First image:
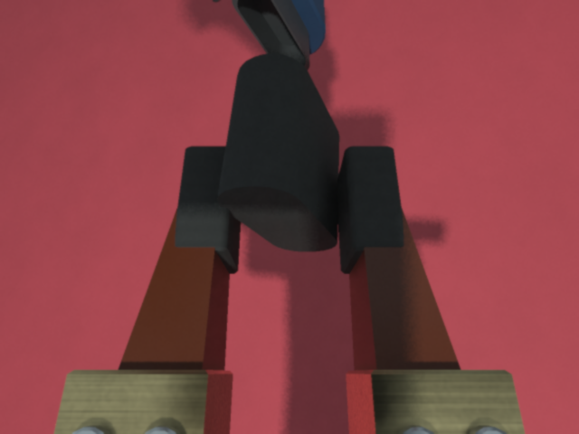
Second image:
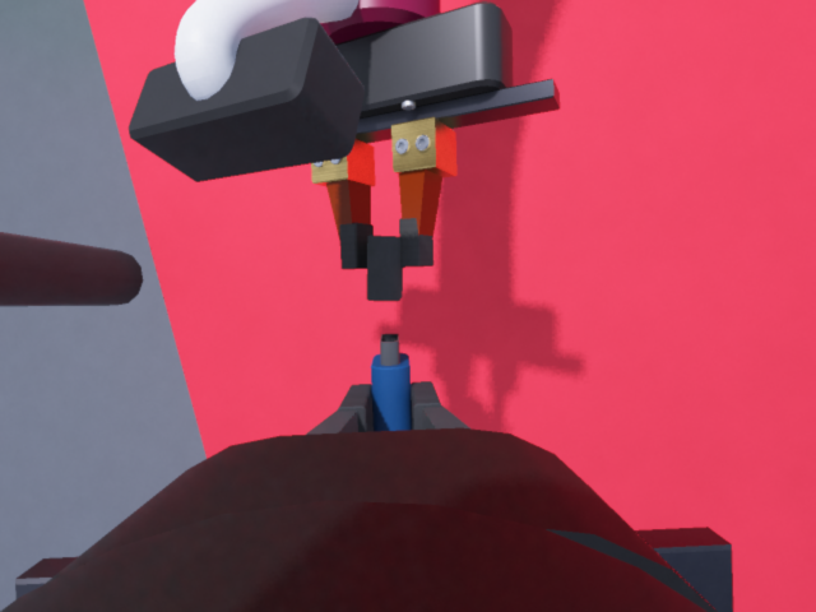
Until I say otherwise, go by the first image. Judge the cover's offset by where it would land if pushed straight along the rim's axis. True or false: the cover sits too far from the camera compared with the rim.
True
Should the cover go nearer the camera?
Yes
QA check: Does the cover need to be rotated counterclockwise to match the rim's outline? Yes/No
Yes
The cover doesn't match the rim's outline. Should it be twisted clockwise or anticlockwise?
anticlockwise
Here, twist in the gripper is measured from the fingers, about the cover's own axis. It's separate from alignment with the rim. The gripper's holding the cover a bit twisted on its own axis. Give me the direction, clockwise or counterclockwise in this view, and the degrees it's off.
Counterclockwise, 24°
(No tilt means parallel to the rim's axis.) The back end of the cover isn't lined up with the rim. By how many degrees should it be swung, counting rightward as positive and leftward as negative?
+4°
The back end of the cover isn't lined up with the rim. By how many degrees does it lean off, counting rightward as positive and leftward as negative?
-4°
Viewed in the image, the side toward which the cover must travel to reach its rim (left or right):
Left
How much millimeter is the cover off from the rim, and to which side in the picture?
3.9 mm to the right
